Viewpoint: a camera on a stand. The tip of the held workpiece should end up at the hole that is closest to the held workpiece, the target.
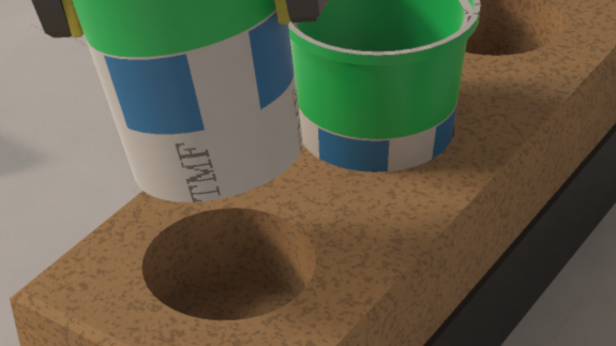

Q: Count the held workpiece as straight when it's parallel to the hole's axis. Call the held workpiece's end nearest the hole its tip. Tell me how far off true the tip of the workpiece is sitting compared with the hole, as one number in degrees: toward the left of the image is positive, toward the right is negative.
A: -8°
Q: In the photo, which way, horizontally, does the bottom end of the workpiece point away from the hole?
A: Right
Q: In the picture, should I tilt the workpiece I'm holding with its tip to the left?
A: Yes
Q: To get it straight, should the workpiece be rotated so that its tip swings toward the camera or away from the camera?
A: Away from the camera
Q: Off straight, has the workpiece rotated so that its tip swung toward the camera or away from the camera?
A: Toward the camera
